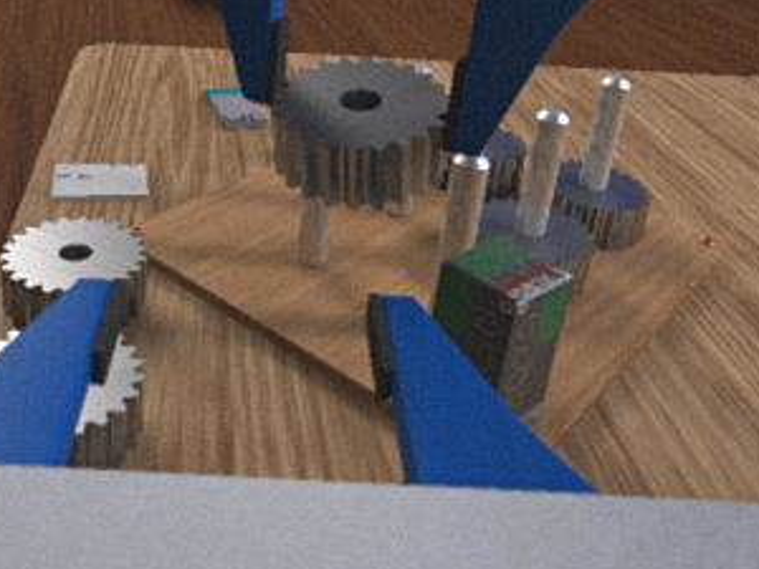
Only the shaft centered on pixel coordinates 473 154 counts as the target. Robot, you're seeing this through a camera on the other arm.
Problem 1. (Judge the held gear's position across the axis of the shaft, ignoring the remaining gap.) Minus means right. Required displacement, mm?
-26 mm
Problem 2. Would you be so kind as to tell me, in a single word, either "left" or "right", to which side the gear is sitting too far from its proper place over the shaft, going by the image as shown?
left
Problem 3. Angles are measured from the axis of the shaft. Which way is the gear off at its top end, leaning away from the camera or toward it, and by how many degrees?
Toward the camera, 11°
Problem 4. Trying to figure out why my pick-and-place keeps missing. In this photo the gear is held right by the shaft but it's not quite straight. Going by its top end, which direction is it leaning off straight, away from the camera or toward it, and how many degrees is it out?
Toward the camera, 11°
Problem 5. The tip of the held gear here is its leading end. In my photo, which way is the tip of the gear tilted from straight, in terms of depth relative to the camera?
Away from the camera
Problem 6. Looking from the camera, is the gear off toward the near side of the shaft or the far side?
Near side
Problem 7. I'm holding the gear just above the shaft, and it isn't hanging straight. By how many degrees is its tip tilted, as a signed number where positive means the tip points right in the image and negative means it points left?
5°
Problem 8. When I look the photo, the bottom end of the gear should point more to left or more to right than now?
left
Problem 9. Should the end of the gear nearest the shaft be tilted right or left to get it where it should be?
left
